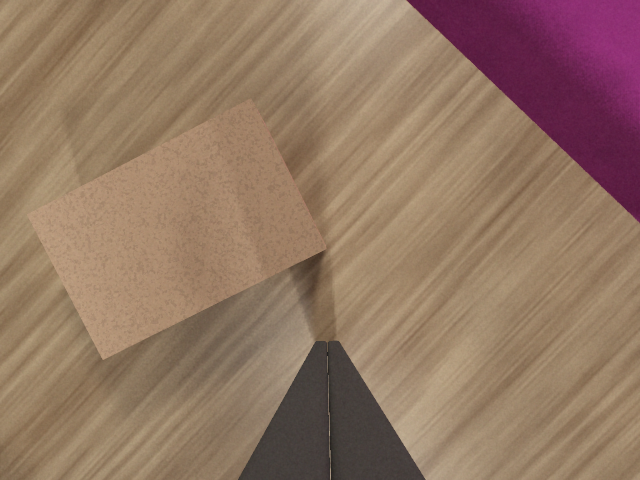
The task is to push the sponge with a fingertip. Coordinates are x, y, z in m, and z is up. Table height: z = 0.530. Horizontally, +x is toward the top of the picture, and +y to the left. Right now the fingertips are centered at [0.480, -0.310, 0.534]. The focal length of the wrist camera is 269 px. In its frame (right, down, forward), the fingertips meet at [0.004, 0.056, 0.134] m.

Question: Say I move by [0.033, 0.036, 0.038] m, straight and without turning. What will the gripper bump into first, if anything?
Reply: Nothing

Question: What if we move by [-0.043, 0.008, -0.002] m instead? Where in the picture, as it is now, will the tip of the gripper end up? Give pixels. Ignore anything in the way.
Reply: [312, 432]
